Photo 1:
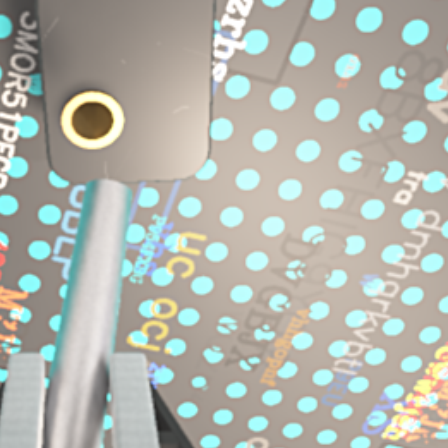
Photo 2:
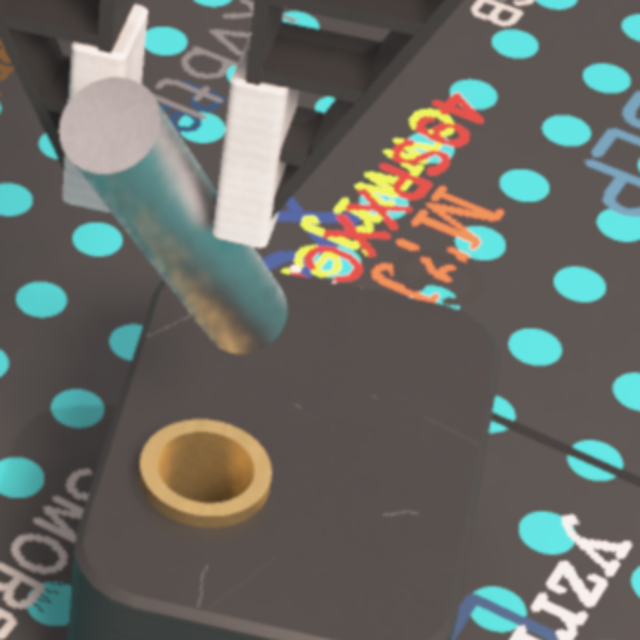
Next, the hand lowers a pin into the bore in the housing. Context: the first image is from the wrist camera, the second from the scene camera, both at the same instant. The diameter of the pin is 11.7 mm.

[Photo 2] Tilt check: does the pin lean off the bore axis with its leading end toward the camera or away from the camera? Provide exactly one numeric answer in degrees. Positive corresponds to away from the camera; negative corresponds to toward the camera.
30
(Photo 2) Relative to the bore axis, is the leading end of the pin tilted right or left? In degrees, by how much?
right, 15°
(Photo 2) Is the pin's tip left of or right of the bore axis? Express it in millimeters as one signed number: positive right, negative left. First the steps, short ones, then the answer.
Leading end at (244, 312), bore at (205, 467)
Gap along the axis ≈ 34.1 mm
Pushed straight in, it lands at (221, 483)
Its miss has a component of 17.7 px right
Scale that way ≈ 7.01 px/mm
Offset = 17.7 / 7.01 = 2.5 mm
So: 2.5
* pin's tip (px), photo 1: (108, 190)
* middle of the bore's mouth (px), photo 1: (92, 120)
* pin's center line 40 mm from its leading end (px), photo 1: (78, 386)
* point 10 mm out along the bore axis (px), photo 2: (211, 419)
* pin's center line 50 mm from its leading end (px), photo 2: (147, 178)
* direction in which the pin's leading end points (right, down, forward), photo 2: [0.36, 0.33, 0.87]
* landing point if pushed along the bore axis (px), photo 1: (101, 127)
